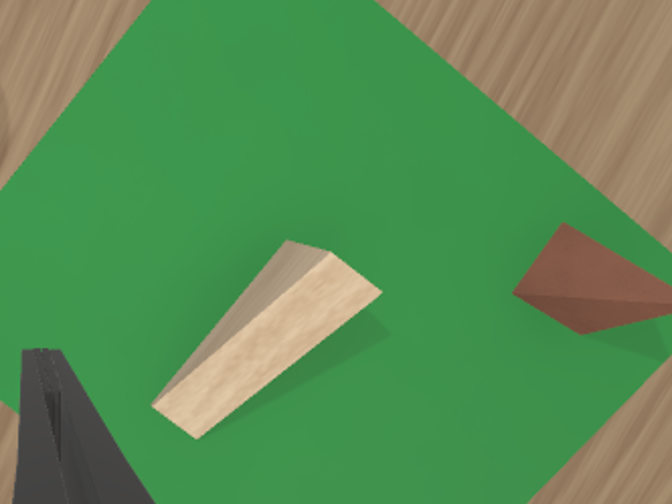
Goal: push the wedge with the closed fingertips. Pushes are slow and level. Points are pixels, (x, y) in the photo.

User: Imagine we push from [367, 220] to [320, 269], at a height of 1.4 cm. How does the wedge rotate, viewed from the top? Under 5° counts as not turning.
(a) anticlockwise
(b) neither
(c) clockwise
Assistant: b
